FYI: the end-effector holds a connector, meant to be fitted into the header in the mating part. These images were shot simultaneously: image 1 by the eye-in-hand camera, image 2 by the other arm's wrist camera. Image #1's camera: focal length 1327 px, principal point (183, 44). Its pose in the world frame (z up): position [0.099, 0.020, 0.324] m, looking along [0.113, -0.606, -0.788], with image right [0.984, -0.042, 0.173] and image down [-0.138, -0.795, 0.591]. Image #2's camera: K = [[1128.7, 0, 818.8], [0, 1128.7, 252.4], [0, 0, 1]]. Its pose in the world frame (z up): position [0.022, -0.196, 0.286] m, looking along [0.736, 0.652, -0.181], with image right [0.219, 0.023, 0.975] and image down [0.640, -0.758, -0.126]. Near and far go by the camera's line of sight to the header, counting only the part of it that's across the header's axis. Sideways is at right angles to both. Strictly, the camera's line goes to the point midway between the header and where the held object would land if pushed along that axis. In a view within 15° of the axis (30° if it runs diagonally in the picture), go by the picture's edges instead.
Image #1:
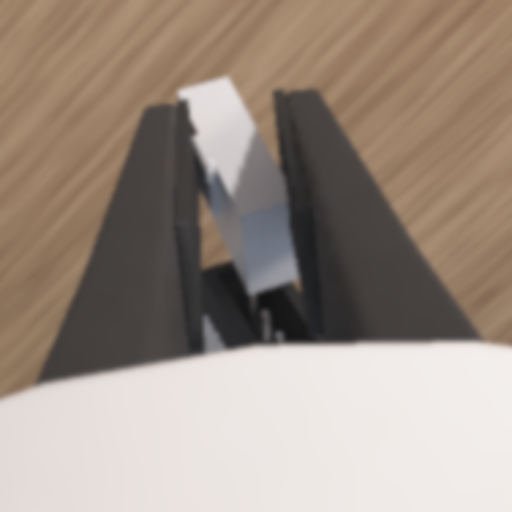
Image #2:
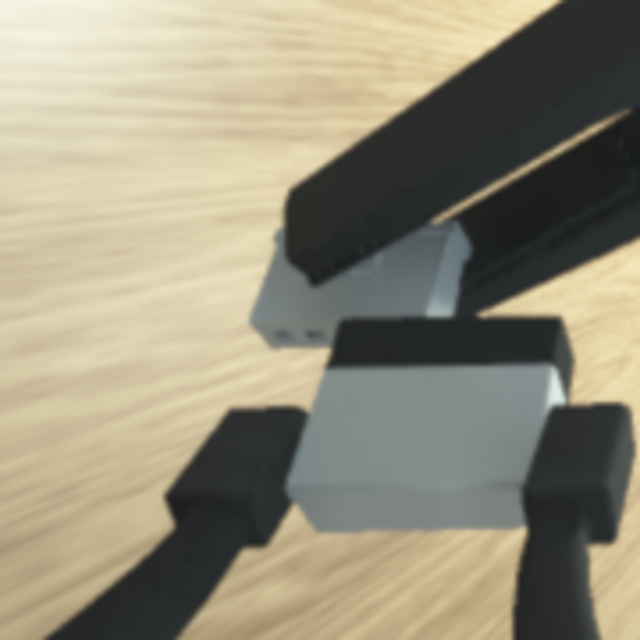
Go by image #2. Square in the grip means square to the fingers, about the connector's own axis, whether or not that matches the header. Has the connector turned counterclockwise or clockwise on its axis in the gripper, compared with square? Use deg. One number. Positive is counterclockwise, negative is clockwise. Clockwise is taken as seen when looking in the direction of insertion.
15

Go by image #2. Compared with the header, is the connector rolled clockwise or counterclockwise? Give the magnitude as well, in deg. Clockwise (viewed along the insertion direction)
Clockwise, 5 deg

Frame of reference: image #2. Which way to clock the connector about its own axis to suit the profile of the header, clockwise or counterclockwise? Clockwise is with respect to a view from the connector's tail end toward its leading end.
Counterclockwise

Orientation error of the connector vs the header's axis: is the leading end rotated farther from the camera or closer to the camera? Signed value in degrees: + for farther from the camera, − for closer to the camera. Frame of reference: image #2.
5

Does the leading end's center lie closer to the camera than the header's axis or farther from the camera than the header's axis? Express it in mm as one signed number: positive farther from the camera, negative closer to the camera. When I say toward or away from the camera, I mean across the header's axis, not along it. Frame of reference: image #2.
9

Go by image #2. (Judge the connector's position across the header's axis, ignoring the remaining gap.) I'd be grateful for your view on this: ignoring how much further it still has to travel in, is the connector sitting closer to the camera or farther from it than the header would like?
farther

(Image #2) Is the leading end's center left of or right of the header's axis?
Left

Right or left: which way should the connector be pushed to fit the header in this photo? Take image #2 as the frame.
It should be pushed to the right.
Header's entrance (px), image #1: (279, 327)
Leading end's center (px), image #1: (242, 225)
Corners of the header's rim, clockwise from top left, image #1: (216, 274), (263, 258), (347, 385), (296, 404)
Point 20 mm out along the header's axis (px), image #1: (277, 209)
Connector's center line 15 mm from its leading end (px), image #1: (234, 144)
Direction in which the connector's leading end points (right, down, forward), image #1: [0.10, 0.78, 0.62]
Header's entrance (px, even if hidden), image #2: (460, 341)
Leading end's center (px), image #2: (346, 334)
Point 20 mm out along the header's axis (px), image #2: (487, 226)
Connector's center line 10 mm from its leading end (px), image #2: (366, 272)
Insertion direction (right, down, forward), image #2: [0.02, 0.75, -0.66]
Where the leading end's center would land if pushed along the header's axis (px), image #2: (340, 354)
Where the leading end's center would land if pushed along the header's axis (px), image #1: (243, 243)
